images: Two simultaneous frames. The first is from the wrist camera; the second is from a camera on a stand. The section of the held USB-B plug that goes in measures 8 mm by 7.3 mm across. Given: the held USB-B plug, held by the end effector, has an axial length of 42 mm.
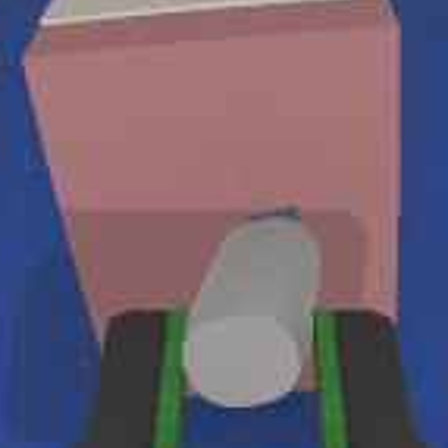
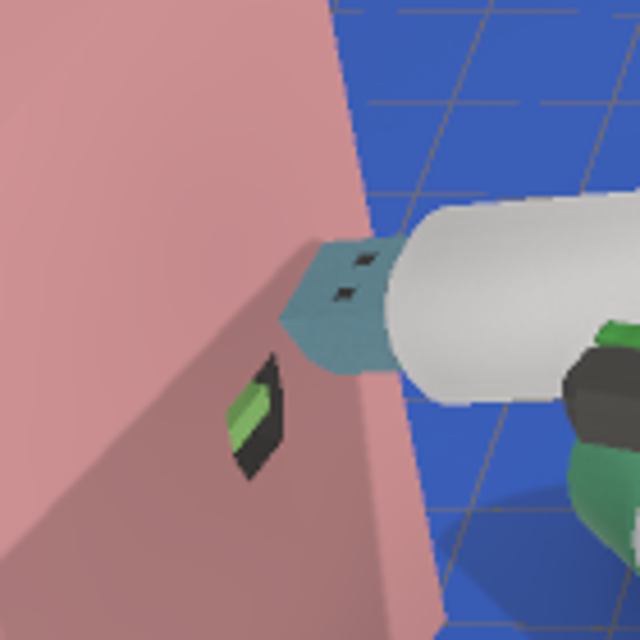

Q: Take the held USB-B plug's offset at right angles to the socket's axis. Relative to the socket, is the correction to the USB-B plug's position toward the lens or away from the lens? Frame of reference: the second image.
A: Away from the lens

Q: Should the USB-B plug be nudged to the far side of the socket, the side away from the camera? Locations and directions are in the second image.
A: Yes

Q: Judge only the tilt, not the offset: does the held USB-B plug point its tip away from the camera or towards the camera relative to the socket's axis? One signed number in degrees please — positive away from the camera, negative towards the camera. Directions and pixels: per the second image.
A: +16

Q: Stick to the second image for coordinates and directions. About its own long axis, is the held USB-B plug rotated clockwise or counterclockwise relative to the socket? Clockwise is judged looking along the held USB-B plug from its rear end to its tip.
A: counterclockwise

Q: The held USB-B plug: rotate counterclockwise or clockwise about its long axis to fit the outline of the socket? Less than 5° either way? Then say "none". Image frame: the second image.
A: clockwise

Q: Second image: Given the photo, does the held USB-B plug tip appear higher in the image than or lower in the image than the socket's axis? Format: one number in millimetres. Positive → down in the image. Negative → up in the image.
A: -8.8

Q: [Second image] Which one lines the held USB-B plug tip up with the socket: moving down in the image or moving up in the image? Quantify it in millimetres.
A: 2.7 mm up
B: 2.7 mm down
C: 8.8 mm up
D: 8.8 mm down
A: D
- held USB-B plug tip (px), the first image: (277, 232)
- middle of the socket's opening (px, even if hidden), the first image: (278, 256)
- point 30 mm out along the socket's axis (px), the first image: (284, 384)
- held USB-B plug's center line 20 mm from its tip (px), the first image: (263, 281)
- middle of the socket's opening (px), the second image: (258, 421)
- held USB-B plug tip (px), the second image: (323, 314)
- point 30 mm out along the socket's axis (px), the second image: (611, 484)
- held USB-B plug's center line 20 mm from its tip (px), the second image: (528, 300)
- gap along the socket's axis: 7.6 mm
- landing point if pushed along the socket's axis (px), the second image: (234, 299)
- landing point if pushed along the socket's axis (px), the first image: (276, 204)
